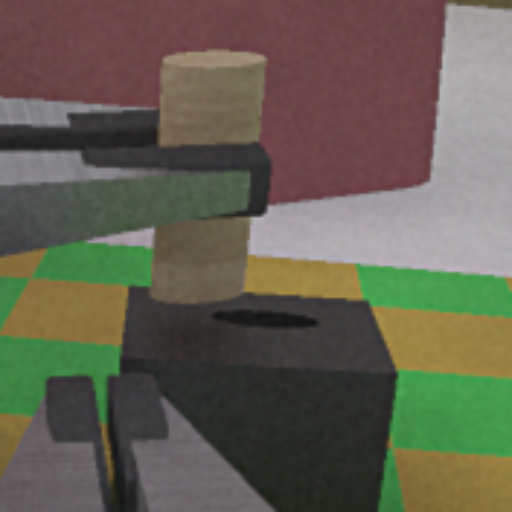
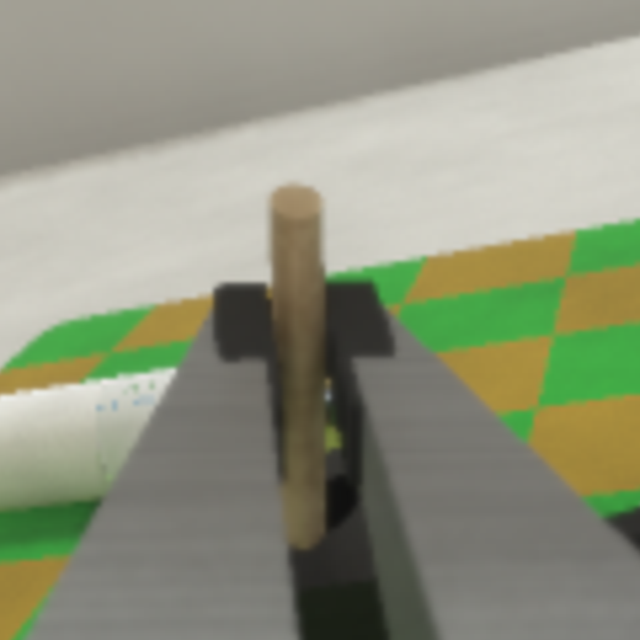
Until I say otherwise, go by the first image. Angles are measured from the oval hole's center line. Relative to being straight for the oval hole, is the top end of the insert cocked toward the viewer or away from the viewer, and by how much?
Toward the viewer, 14°
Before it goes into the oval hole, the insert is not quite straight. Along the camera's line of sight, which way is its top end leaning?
Toward the camera
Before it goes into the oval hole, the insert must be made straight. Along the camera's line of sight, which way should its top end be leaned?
Away from the camera
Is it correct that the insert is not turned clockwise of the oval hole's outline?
Yes
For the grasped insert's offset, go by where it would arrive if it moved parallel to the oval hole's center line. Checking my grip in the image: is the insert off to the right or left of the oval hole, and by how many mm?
Left, 9.5 mm
